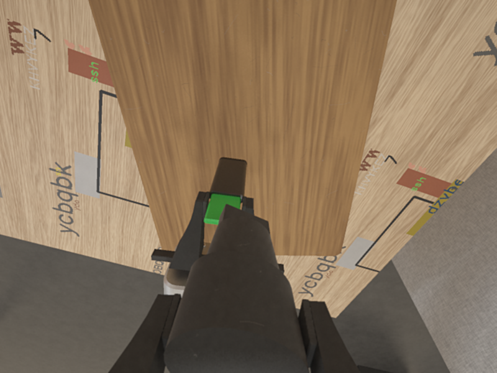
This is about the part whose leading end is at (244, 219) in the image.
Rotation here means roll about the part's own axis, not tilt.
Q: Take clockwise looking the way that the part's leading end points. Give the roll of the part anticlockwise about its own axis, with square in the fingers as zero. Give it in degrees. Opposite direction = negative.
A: -22
